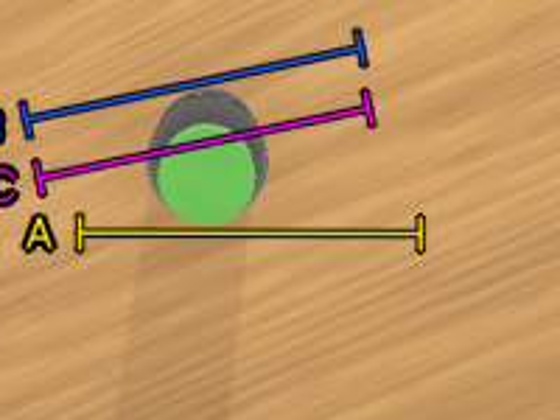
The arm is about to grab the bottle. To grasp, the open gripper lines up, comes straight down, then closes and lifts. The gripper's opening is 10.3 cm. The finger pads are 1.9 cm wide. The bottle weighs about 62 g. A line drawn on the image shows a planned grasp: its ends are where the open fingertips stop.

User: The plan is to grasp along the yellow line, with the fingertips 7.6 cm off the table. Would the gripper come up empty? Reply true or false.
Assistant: true
